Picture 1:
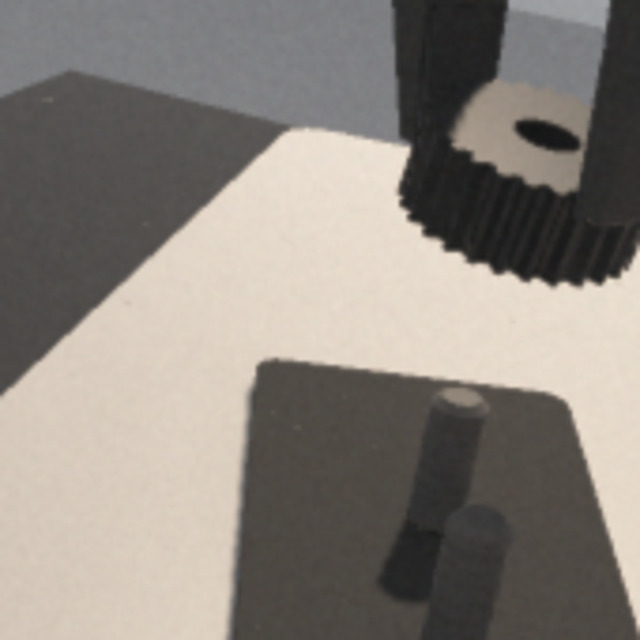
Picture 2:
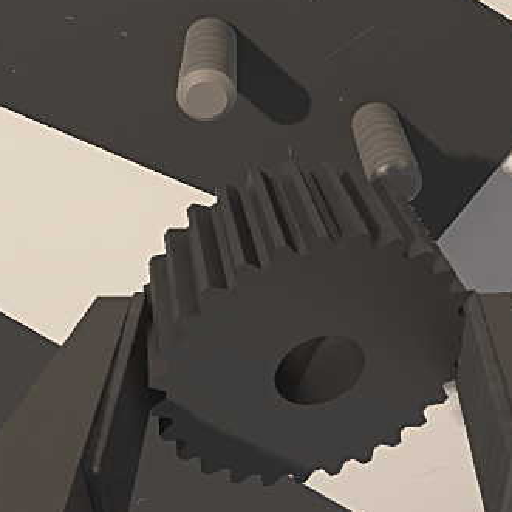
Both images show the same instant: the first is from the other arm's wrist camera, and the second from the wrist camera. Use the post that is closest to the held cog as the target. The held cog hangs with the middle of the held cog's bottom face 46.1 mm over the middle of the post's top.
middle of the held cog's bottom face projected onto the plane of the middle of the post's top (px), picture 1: [465, 434]
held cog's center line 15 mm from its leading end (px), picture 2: [314, 355]
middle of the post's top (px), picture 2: [206, 99]
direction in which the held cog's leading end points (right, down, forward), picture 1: [-0.18, 0.76, 0.62]
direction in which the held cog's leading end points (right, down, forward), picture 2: [-0.25, -0.44, 0.86]
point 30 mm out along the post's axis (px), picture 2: [199, 182]

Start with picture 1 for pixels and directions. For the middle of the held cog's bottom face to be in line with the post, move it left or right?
left

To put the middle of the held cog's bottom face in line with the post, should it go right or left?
left
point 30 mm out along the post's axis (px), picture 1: [491, 266]
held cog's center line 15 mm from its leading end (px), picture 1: [541, 150]

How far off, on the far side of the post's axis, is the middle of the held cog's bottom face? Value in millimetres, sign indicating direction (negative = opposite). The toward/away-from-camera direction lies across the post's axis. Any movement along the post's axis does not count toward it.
-17

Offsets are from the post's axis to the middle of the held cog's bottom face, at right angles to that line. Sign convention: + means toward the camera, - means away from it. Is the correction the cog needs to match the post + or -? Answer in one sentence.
The correction is -.
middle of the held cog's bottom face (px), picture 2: [290, 284]

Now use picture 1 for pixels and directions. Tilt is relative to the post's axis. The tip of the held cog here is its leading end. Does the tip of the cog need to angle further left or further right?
Further right

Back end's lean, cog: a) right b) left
a
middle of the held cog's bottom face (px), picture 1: [514, 221]
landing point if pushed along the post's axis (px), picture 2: [276, 135]

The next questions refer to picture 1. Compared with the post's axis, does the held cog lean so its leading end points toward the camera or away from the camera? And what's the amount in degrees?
away, 6°

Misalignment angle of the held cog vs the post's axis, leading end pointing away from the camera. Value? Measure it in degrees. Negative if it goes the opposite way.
6
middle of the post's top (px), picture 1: [461, 396]

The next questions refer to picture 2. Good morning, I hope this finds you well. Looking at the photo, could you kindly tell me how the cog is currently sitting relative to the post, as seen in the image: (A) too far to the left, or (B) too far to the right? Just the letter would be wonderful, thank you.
B

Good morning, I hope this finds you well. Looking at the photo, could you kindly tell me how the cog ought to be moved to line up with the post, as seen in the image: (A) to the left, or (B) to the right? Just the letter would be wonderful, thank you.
A
